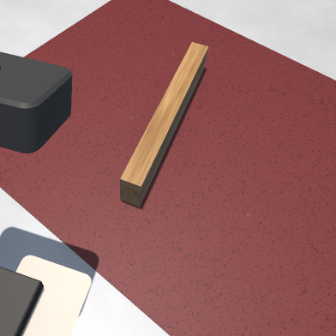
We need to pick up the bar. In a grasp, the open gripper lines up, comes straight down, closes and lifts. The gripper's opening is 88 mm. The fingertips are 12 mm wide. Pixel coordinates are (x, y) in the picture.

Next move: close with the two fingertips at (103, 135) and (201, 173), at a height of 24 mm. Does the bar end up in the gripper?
Yes.
